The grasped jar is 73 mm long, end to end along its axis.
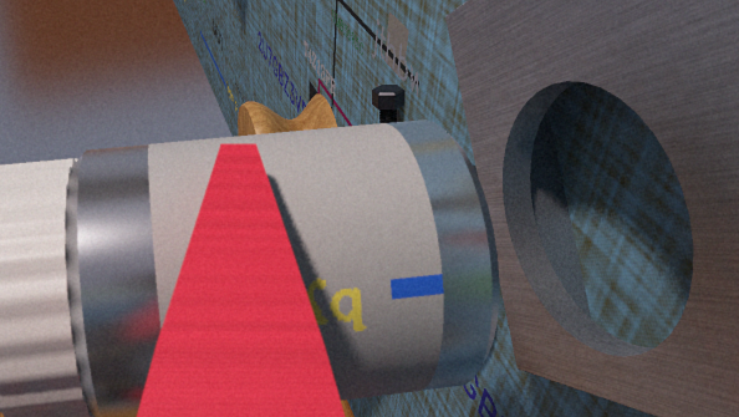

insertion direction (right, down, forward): [0.97, -0.18, 0.16]
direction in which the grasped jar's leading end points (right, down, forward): [0.99, -0.09, 0.08]
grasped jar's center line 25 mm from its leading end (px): x=302, y=264
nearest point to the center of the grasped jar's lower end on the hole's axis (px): x=442, y=247
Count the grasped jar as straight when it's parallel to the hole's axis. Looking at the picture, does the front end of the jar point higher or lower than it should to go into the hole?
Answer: lower
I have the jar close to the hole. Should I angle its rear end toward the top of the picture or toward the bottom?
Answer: Bottom
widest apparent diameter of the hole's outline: 283 px
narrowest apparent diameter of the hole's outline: 177 px
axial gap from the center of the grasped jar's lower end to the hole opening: 26.7 mm
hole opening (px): x=579, y=218
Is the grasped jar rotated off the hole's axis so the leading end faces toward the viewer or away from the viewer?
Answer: toward
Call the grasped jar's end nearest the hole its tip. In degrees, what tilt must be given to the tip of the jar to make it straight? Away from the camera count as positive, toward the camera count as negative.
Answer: +3.8°
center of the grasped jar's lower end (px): x=443, y=249
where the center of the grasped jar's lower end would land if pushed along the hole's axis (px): x=580, y=221
